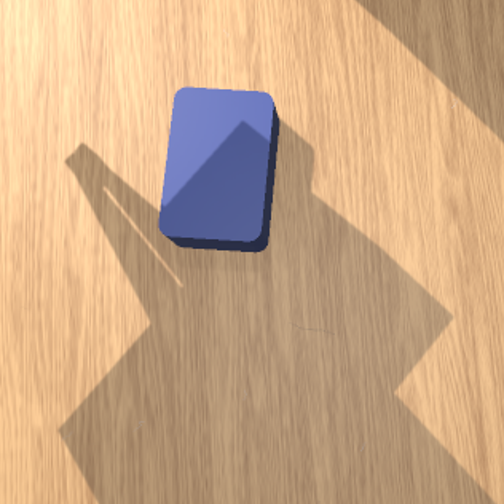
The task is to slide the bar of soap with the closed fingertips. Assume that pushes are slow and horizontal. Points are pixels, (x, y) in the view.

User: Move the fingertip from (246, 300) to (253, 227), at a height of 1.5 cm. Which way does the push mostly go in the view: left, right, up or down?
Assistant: up

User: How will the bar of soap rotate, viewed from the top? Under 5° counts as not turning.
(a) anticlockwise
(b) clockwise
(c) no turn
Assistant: a
